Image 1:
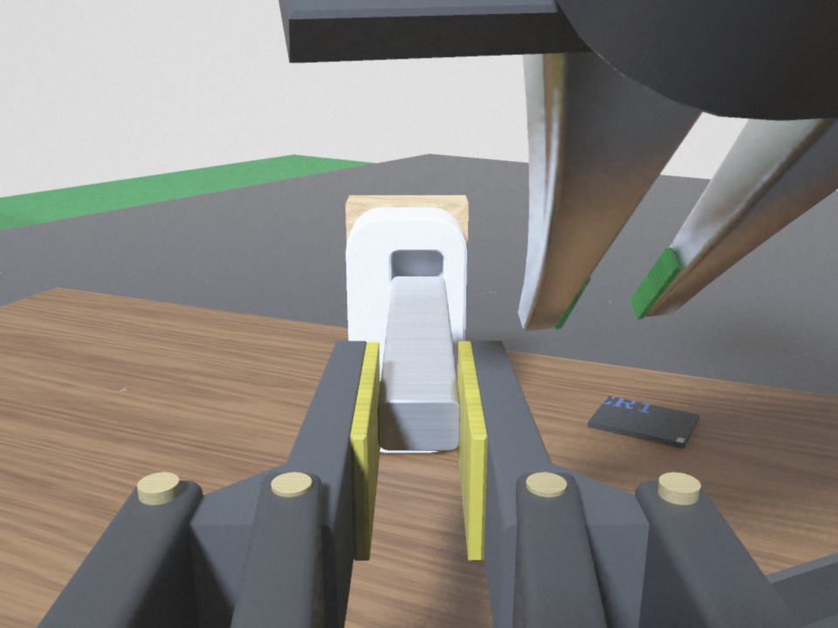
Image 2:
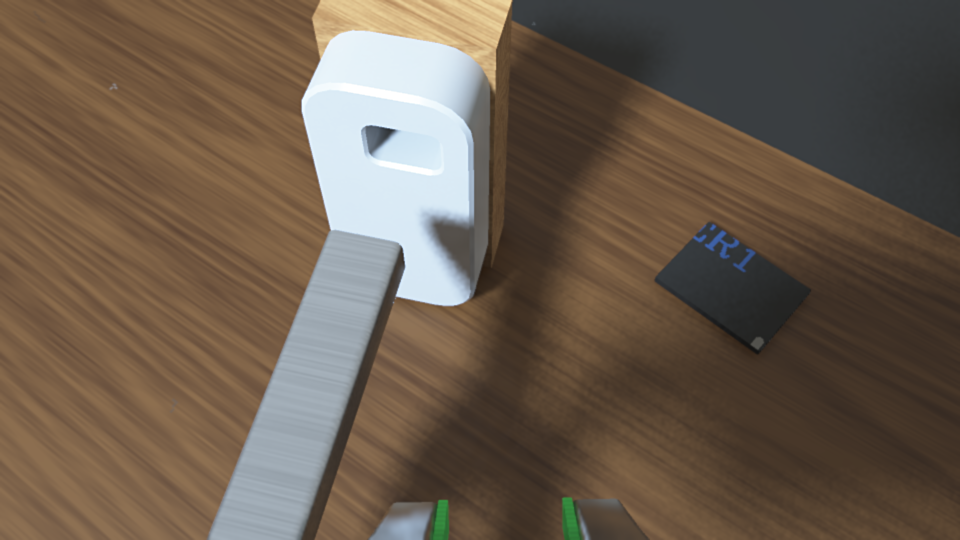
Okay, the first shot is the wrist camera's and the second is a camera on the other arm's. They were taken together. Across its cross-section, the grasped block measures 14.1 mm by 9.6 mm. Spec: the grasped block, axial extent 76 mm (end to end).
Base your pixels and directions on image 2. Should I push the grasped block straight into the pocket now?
Yes. It's lined up and straight, so guide it straight in.
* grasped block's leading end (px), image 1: (418, 294)
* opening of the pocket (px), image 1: (417, 270)
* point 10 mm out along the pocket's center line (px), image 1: (417, 279)
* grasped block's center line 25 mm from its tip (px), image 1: (418, 326)
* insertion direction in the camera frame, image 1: [0.00, -0.32, 0.95]
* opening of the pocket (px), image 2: (402, 150)
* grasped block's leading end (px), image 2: (368, 249)
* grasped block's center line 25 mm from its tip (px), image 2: (324, 368)
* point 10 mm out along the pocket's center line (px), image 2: (388, 189)
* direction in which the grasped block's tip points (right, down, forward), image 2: [0.23, -0.82, 0.52]
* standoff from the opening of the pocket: 24.4 mm
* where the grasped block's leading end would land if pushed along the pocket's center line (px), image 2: (404, 150)
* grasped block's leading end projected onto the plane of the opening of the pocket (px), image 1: (418, 269)
